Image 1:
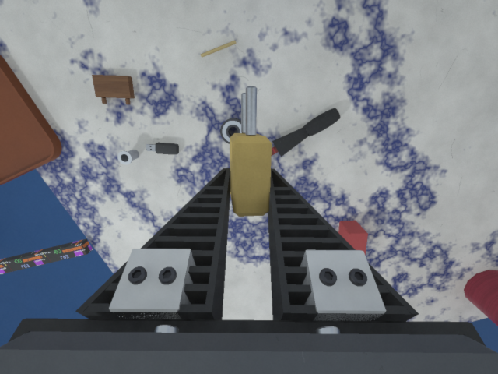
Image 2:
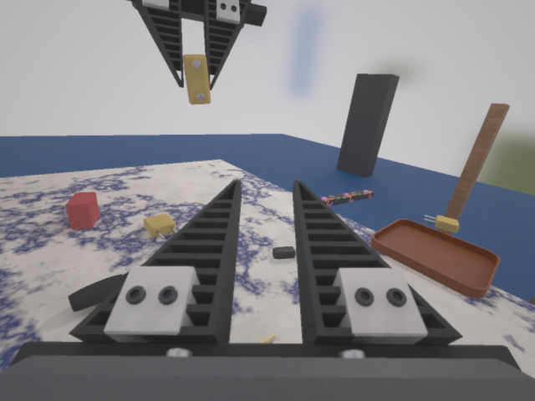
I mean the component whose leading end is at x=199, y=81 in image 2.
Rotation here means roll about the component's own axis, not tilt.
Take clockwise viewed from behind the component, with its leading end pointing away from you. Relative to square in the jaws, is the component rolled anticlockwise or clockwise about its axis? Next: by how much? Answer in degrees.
clockwise, 7°
